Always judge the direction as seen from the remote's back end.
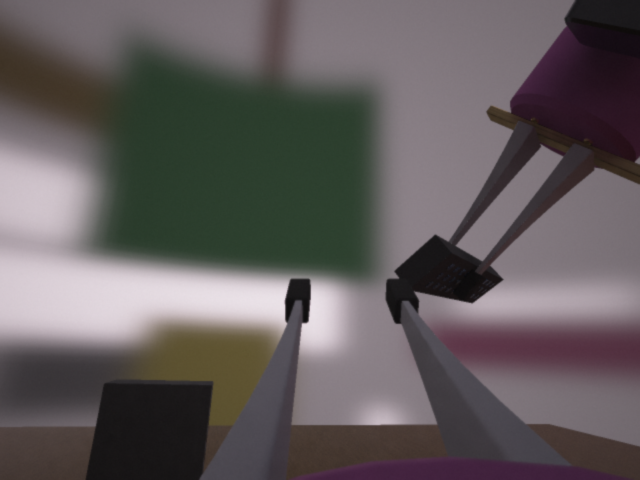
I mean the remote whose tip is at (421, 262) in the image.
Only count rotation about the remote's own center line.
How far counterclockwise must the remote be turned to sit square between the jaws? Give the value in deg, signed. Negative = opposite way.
-12
